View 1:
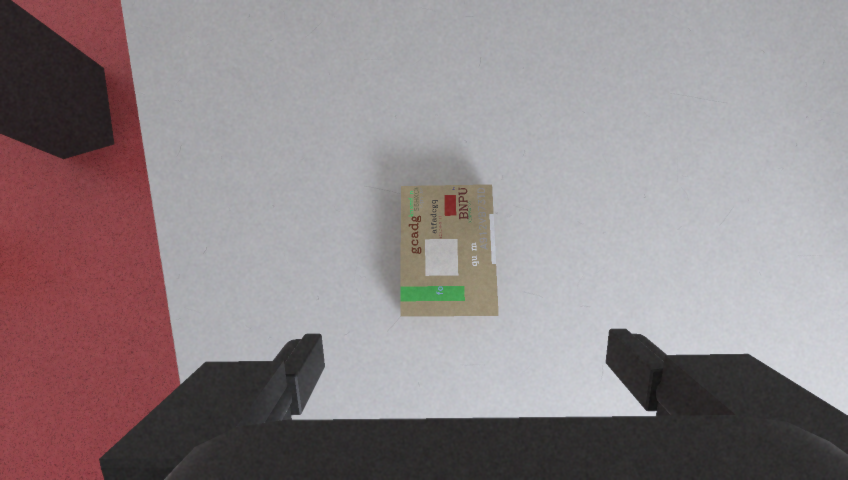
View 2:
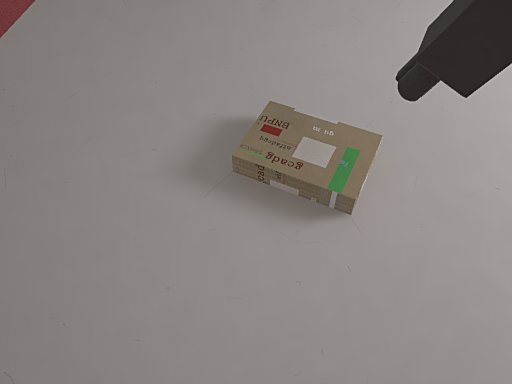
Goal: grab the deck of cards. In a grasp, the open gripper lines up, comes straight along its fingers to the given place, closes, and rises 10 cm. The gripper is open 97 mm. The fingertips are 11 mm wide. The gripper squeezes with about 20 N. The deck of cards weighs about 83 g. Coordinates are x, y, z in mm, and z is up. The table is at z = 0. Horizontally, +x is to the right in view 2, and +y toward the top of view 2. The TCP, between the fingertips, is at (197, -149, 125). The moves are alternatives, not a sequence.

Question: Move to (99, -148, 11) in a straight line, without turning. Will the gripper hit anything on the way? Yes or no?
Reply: Yes

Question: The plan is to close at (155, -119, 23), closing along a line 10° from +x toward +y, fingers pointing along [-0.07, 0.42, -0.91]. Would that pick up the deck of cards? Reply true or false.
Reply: false

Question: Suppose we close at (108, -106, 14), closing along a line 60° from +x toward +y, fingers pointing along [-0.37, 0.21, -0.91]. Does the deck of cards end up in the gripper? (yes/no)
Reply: yes

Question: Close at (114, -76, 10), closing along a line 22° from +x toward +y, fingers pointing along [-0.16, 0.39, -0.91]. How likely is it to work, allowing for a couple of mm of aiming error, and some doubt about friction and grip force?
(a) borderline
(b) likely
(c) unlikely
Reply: c

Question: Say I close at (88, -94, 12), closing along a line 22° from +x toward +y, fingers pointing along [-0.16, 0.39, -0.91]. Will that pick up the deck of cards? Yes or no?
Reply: No

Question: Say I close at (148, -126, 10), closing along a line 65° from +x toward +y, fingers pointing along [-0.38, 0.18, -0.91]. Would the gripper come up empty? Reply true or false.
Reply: false

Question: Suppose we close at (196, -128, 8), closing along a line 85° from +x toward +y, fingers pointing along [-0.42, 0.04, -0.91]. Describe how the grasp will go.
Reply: It slips out as the fingers close.

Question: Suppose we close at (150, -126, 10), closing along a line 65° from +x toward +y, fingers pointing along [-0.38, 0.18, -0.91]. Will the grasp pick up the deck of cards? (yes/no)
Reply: yes

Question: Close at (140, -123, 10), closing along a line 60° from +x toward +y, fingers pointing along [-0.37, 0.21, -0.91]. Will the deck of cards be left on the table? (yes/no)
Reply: no

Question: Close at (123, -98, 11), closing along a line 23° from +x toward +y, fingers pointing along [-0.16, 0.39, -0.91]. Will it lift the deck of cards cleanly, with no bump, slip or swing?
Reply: No

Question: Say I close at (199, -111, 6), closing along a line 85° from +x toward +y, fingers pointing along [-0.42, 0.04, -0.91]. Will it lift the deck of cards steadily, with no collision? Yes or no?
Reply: No

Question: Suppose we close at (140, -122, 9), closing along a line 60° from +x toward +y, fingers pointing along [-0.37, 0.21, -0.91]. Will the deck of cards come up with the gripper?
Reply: Yes.

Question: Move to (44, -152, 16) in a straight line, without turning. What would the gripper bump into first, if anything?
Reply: Nothing

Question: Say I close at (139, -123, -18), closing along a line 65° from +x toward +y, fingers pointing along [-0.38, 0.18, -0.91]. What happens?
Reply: A finger hits the table on the way in.

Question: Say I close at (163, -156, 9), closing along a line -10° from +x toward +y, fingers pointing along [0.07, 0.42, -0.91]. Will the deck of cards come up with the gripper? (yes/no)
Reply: no

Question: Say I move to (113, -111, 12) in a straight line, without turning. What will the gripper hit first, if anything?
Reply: Nothing
